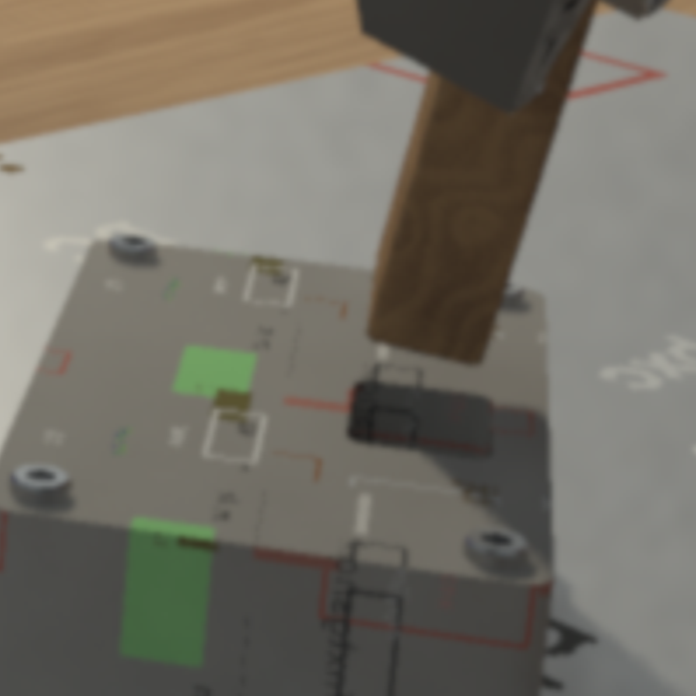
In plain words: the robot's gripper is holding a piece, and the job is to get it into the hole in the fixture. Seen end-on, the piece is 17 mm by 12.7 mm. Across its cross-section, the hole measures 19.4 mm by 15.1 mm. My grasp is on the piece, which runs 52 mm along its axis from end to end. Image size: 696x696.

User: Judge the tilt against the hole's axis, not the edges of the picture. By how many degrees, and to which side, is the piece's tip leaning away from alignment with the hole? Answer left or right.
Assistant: 9 degrees, left
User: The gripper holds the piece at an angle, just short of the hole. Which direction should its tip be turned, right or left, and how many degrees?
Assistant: Right, 9 degrees
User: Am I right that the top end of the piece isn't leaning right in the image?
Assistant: No
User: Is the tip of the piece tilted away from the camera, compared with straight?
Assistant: Yes
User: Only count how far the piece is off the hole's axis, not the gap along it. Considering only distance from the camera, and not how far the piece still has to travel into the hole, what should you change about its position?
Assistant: Move it closer to the camera
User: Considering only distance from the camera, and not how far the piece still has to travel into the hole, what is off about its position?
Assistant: It is too far from the camera
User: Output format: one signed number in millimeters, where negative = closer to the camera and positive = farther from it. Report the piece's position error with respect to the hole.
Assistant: 11.8
